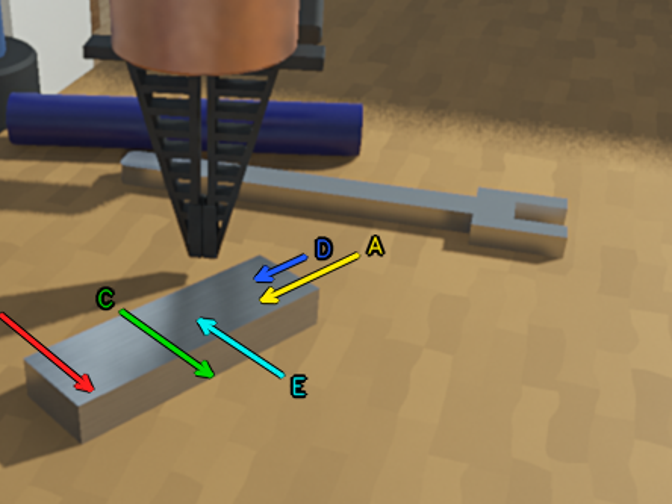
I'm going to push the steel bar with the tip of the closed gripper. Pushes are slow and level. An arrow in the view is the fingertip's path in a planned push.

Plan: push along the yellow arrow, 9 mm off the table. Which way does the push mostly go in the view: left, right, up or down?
left

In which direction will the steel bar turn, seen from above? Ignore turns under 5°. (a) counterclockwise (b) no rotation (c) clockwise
b
